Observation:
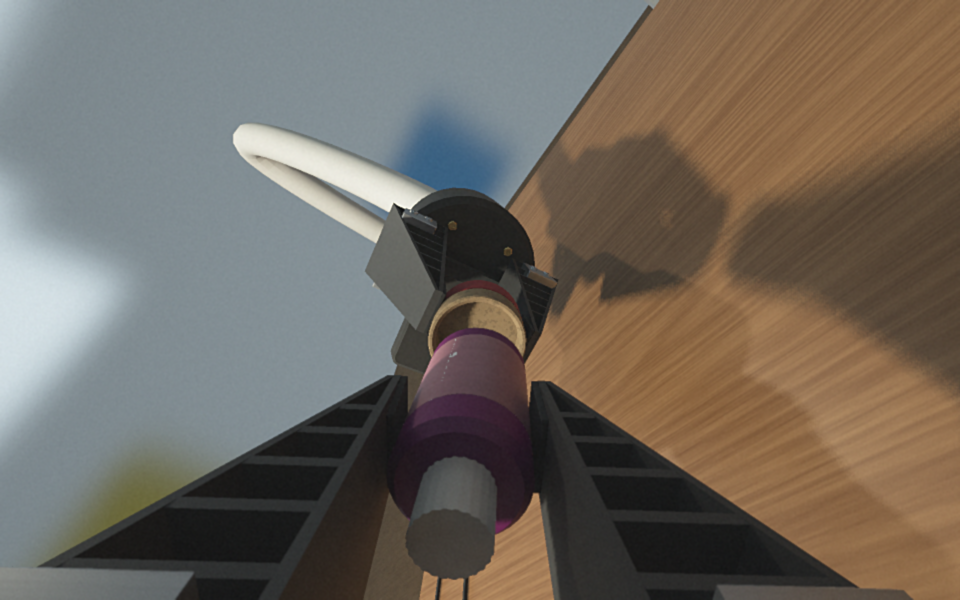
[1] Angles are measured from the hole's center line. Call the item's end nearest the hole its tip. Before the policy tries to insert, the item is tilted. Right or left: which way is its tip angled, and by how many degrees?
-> Right, 4 degrees
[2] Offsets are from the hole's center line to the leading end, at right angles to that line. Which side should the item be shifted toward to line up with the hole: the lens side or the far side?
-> the far side
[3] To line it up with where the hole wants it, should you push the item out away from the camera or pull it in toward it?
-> Push out
